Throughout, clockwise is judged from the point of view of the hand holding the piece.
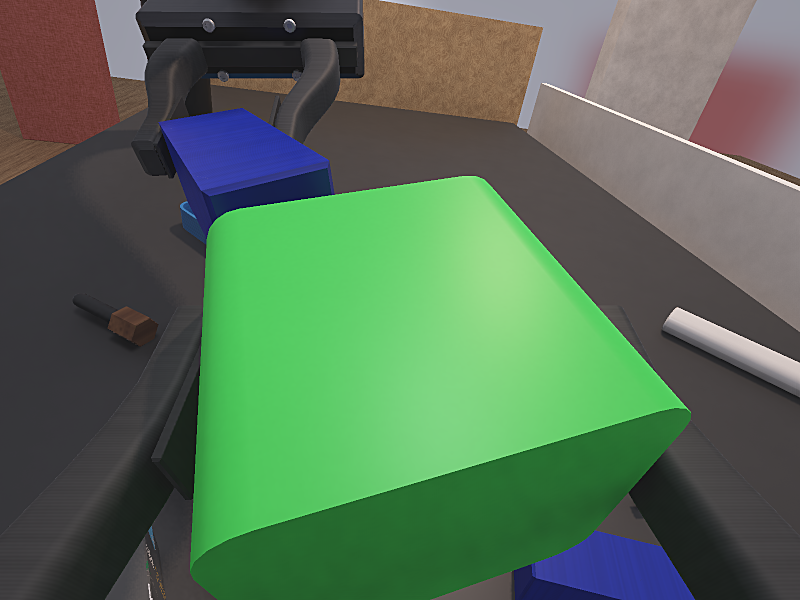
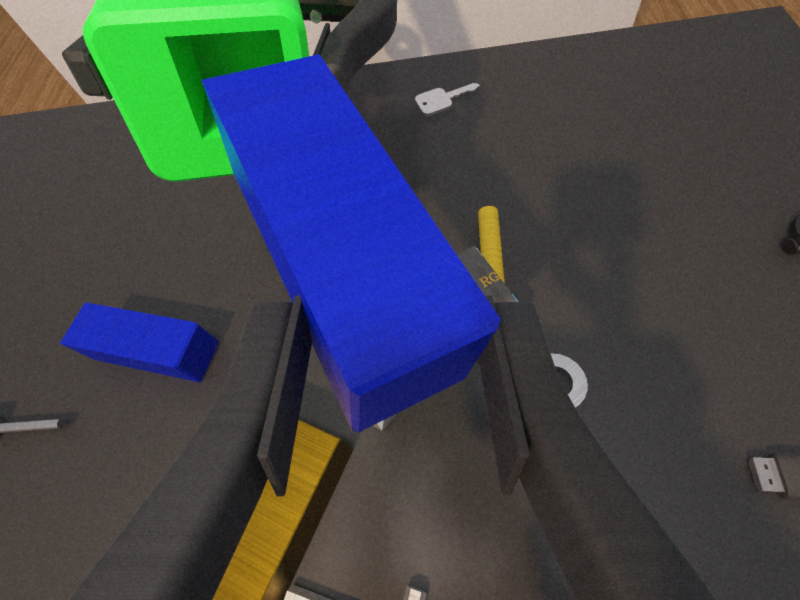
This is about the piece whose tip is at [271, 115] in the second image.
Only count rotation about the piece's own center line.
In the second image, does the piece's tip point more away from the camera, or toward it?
away
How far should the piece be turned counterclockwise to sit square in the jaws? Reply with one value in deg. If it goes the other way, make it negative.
+5
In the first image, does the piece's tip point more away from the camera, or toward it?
toward
